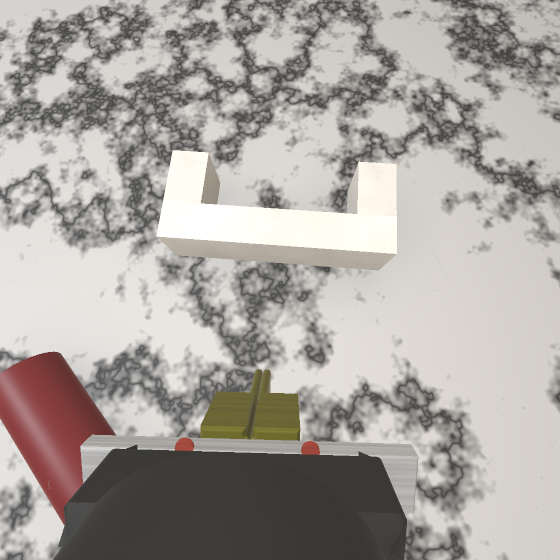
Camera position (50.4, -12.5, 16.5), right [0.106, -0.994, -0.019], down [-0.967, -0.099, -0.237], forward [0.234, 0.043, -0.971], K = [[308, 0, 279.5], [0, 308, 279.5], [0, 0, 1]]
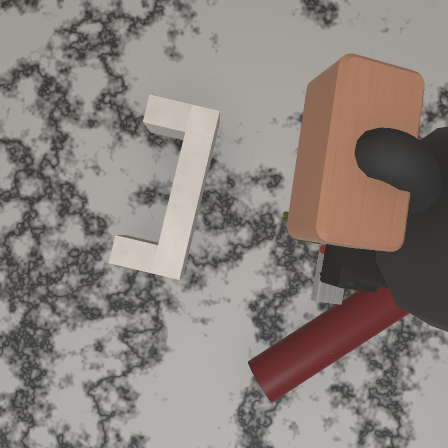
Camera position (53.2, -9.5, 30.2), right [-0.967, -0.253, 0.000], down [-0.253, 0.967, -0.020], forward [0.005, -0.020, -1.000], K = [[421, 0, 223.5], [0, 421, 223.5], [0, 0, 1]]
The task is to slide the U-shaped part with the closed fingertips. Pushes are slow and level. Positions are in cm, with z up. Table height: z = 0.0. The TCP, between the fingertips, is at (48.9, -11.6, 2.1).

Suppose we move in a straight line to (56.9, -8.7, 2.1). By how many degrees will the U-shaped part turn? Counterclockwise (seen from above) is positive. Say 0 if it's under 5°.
-20

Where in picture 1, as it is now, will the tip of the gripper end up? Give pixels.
(224, 216)

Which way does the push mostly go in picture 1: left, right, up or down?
up

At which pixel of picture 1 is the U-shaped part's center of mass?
(278, 223)

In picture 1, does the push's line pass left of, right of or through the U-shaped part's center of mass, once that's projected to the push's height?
Left of it
